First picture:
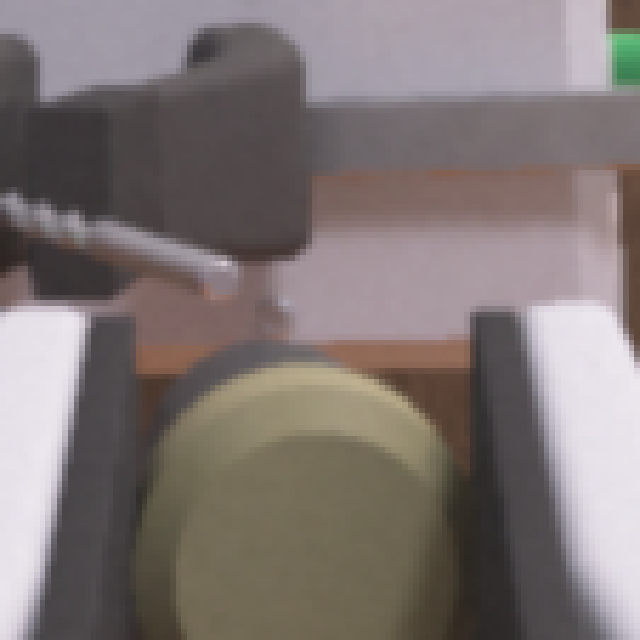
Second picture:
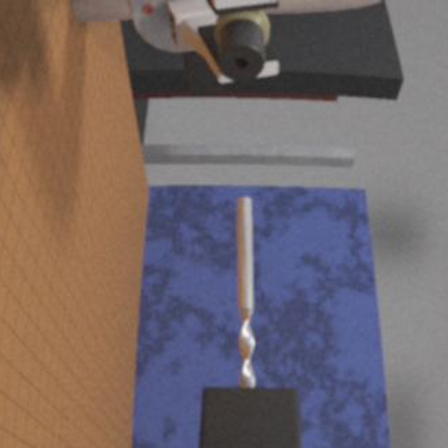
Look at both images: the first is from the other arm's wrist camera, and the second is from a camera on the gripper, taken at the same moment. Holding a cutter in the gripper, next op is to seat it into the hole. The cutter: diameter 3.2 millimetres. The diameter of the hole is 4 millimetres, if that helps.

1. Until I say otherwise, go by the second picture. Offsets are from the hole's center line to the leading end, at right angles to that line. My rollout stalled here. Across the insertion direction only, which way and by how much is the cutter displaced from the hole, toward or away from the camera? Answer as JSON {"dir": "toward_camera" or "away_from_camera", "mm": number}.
{"dir": "toward_camera", "mm": 2.6}
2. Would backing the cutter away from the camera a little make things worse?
No
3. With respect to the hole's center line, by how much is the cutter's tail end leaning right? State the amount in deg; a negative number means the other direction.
1
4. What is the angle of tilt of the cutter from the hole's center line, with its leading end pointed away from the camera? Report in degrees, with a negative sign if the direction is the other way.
-19
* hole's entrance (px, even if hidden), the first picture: [264, 463]
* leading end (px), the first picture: [222, 280]
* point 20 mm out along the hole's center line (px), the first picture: [232, 394]
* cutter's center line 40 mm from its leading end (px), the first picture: [42, 219]
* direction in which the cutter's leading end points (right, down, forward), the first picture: [0.44, -0.06, -0.90]
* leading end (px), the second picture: [244, 199]
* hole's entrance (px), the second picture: [240, 63]
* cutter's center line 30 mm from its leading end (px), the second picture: [246, 333]
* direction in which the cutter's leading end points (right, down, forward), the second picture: [-0.03, -0.98, 0.18]
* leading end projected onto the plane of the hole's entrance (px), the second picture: [246, 56]
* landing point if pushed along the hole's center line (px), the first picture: [309, 432]
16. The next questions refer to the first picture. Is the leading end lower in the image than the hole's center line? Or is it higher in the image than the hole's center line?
higher
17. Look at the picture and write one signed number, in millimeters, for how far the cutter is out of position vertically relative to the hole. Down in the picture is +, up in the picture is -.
-1.7 mm
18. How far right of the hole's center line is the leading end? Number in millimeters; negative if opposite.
2.5
